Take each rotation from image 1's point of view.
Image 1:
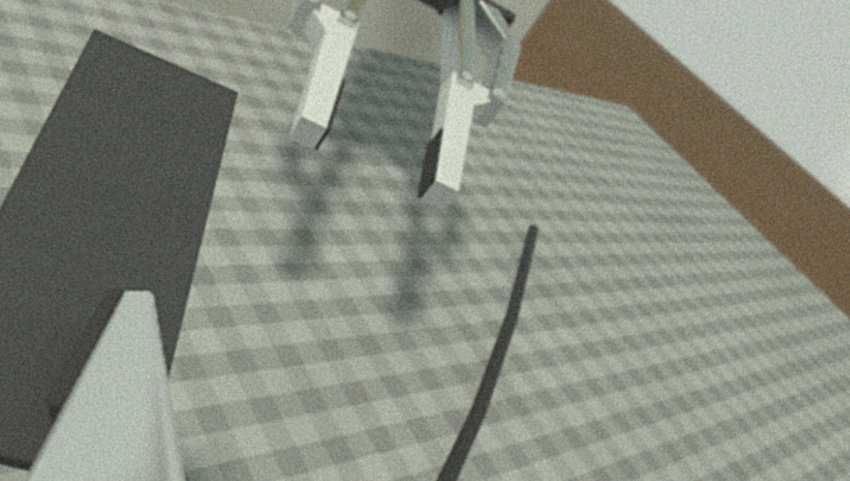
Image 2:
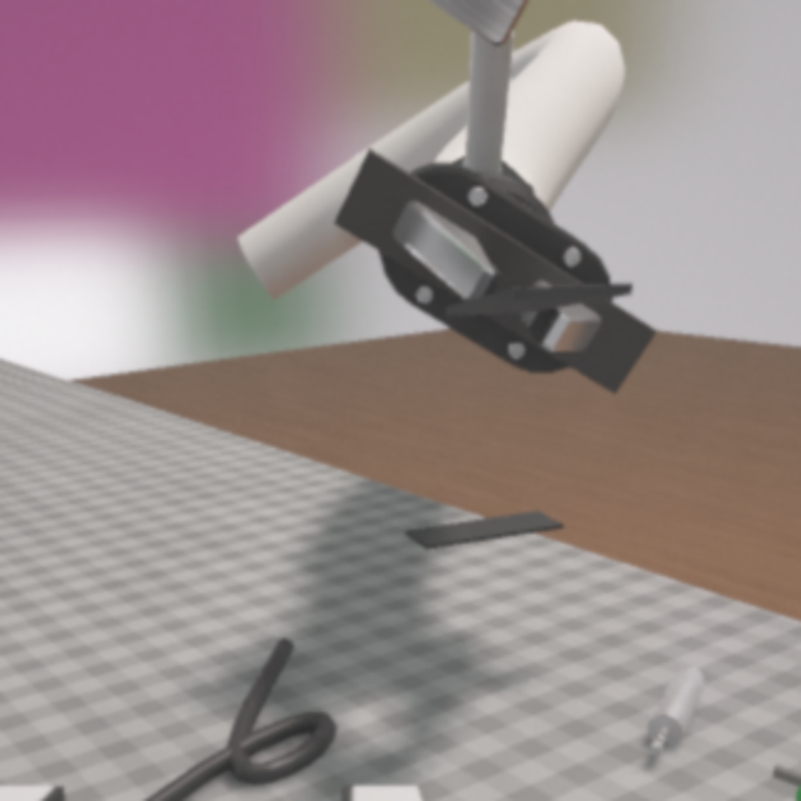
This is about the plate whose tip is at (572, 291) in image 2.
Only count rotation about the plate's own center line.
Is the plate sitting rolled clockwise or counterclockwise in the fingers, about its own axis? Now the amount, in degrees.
31 degrees clockwise
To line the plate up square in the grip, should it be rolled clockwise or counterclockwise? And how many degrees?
31 degrees counterclockwise
